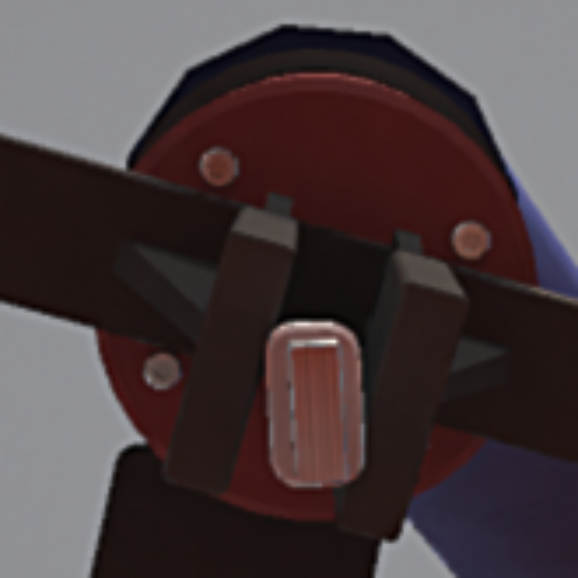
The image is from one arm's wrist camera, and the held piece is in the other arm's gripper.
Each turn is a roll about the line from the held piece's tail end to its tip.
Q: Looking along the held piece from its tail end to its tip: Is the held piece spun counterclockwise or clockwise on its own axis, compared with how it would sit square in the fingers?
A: clockwise

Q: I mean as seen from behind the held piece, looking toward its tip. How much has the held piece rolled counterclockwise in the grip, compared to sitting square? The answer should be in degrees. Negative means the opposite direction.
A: -19

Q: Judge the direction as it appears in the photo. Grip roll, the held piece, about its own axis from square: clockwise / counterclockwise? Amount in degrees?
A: counterclockwise, 19°
